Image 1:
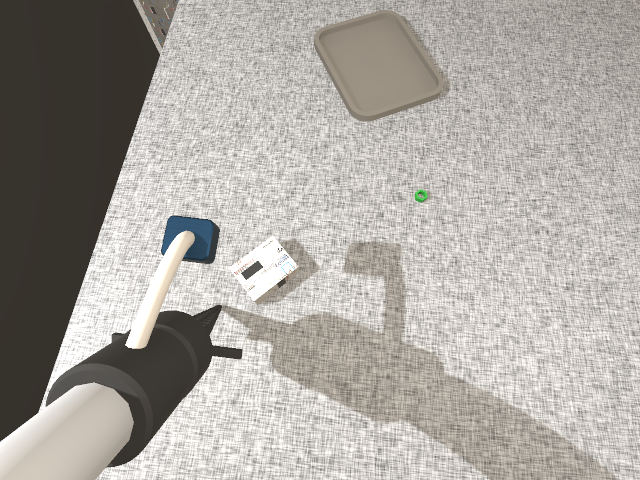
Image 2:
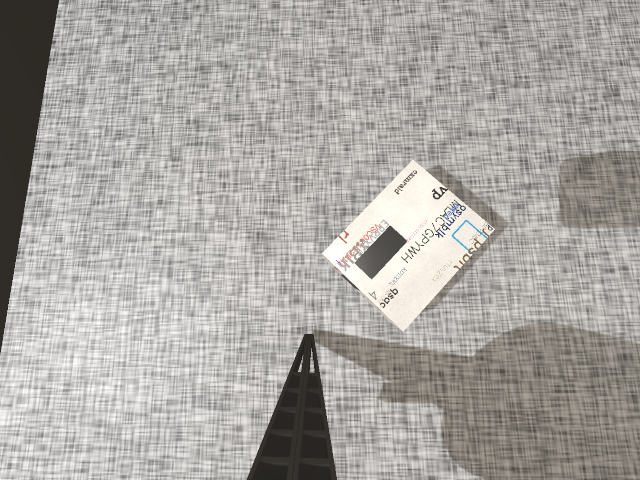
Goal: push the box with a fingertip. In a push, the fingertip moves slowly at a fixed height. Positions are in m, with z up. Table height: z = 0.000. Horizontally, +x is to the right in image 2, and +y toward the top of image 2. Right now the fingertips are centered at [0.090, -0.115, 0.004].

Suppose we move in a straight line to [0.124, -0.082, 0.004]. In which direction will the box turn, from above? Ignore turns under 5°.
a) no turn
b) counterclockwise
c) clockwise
a

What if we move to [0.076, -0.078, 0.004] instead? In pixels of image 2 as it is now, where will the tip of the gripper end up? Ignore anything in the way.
[287, 274]
